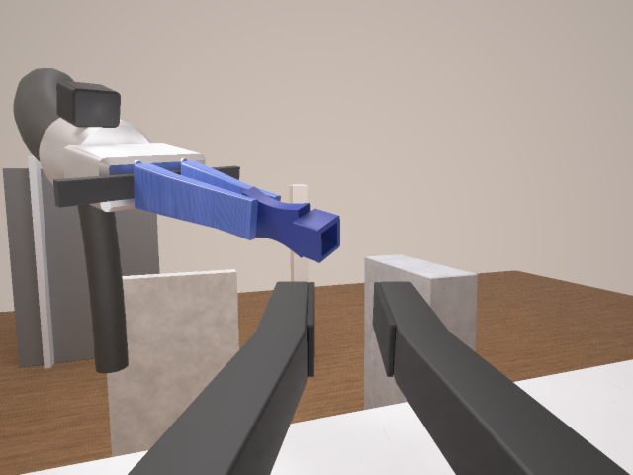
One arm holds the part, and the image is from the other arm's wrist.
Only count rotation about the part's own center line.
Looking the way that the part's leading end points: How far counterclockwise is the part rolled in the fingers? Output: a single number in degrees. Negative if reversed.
-15

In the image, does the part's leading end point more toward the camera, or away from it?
Toward
